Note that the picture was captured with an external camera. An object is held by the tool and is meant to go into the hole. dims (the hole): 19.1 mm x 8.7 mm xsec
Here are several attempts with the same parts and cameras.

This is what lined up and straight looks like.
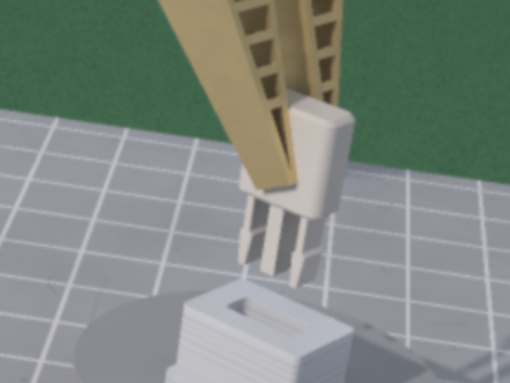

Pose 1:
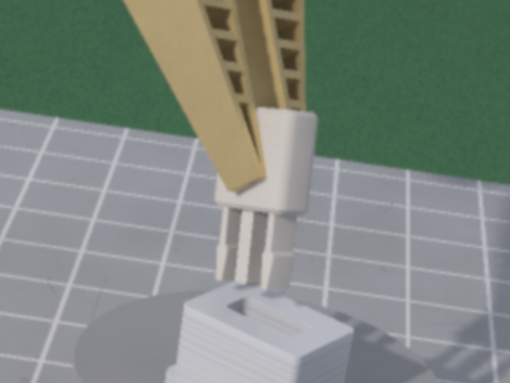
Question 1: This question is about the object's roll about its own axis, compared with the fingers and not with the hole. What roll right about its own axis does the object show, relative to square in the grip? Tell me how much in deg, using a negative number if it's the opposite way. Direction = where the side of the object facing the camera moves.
-10

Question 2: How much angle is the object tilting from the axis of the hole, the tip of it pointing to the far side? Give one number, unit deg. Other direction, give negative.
-20

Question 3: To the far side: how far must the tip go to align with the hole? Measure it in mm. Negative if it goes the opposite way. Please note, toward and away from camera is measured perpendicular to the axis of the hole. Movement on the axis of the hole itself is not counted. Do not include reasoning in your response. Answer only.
-4
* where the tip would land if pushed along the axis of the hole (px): (248, 306)

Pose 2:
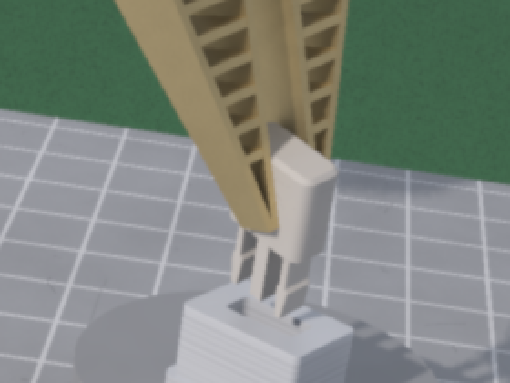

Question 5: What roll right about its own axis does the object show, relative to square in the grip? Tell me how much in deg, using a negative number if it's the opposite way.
0

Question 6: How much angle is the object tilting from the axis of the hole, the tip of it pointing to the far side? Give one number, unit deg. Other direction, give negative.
15

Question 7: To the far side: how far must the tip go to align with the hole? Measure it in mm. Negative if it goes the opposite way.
-2
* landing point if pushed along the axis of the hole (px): (263, 311)

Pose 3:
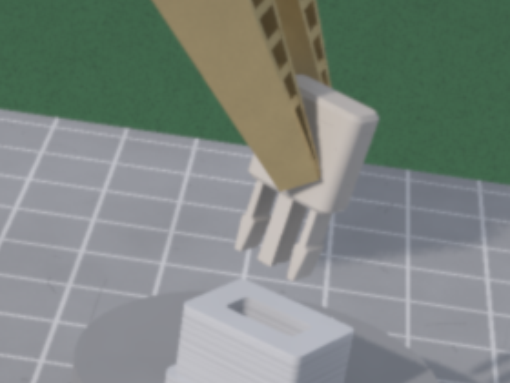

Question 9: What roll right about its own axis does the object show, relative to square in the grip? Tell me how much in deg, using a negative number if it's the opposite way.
-21

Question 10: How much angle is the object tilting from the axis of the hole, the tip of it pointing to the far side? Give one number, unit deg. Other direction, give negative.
-2

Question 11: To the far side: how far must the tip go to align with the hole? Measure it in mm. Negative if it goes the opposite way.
5
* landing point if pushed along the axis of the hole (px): (262, 325)

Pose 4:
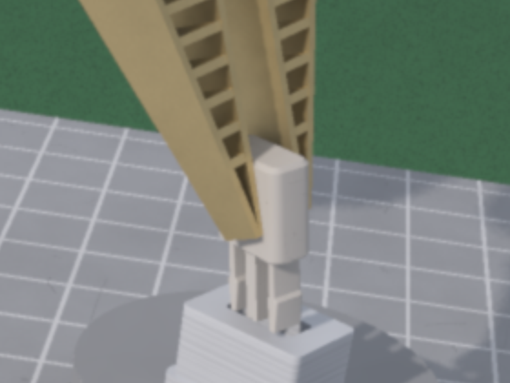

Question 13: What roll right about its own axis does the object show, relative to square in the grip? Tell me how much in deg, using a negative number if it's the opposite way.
-15

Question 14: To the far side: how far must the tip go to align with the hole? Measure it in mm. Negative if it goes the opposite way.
3
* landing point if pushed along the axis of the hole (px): (264, 321)

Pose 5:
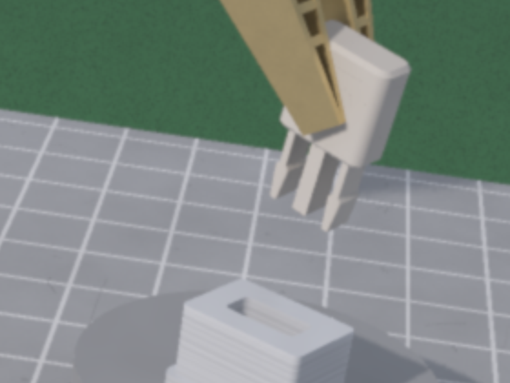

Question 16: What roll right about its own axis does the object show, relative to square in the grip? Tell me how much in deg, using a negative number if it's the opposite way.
-7

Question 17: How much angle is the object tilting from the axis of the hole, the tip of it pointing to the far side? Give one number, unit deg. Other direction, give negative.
7

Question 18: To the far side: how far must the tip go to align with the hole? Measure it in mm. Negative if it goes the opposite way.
3
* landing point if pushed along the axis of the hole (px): (288, 325)

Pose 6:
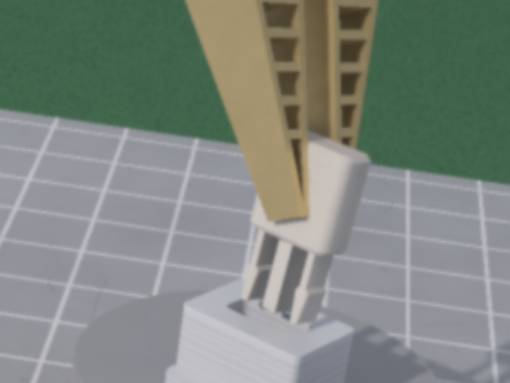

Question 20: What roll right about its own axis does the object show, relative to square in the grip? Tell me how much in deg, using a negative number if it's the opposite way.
0

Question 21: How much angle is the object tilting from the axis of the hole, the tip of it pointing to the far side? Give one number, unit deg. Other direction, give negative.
-8

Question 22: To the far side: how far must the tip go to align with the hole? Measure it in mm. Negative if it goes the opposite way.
1
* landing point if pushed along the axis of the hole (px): (276, 319)

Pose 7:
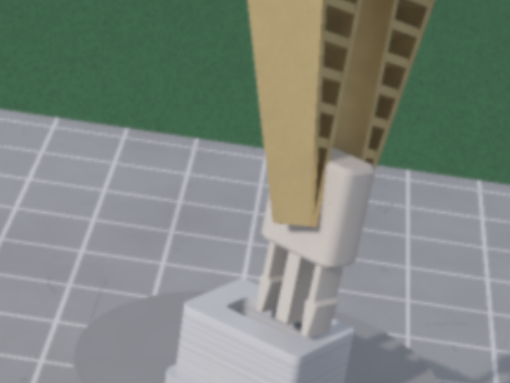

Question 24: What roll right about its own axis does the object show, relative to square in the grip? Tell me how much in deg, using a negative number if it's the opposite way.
-11

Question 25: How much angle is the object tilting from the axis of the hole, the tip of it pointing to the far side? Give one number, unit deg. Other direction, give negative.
-5

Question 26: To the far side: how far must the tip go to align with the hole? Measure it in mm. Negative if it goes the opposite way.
3
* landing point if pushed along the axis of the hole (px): (291, 326)
